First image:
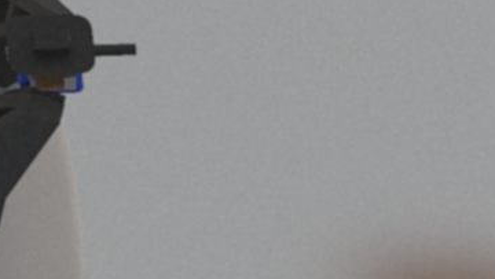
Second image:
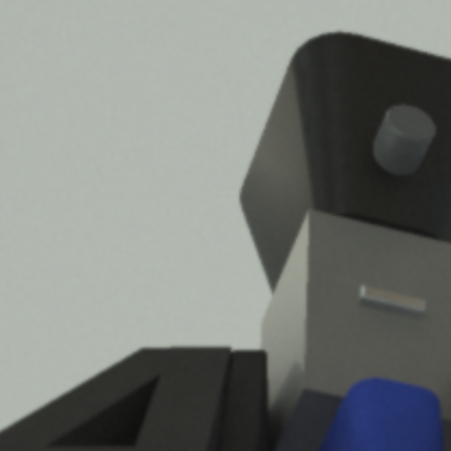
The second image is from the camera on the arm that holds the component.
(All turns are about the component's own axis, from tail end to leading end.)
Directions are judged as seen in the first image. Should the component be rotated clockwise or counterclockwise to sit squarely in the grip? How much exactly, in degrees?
18° clockwise
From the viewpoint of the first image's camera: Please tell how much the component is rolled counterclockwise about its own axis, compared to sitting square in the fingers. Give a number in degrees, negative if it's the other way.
18
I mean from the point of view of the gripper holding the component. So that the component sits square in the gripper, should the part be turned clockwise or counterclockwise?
counterclockwise
